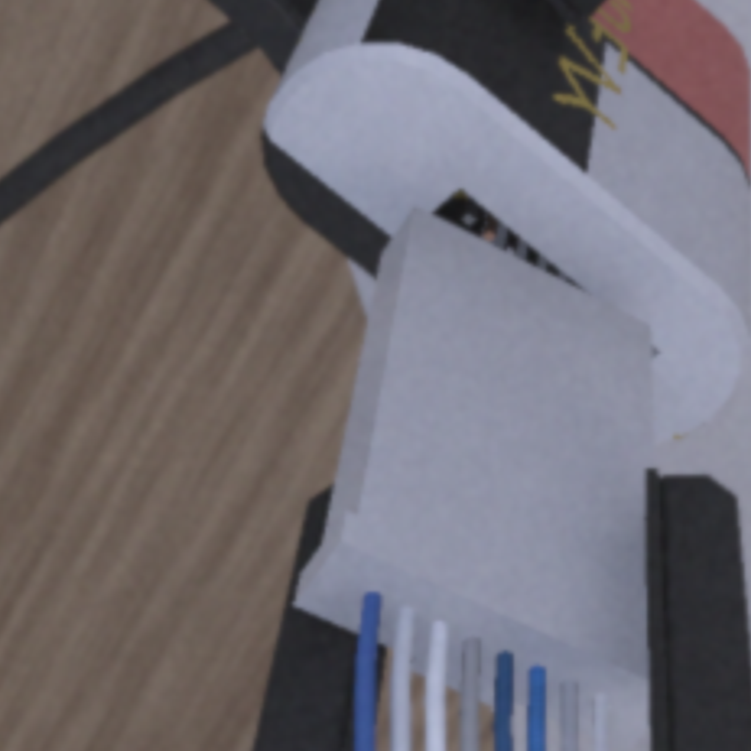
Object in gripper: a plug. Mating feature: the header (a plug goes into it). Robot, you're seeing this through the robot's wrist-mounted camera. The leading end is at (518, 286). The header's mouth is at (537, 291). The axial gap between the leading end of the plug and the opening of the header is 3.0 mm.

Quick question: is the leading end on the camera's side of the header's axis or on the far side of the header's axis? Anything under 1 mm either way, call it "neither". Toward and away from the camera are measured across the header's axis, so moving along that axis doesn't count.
camera's side
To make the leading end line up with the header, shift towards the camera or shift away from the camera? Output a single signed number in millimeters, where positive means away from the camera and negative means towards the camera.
2.7
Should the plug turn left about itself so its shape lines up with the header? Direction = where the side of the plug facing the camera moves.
no
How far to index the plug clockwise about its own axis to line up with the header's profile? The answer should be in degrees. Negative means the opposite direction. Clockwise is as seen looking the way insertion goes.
12
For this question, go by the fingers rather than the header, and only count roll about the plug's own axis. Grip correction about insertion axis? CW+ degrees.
-32°
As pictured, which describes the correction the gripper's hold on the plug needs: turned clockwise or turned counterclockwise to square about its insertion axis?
It needs to be turned counterclockwise.
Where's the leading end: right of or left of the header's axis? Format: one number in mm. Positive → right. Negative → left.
-1.4
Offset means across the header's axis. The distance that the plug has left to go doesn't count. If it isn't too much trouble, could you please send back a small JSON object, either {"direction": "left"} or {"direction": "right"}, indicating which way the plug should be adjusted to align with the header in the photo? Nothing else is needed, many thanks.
{"direction": "right"}
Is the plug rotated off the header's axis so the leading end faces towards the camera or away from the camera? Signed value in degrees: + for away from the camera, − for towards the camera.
2
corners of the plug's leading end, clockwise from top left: (415, 203), (650, 322), (616, 366), (382, 250)
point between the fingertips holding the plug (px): (525, 495)
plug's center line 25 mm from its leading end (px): (494, 581)
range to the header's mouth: 12.7 cm
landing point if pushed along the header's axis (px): (523, 258)
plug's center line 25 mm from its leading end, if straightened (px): (459, 588)
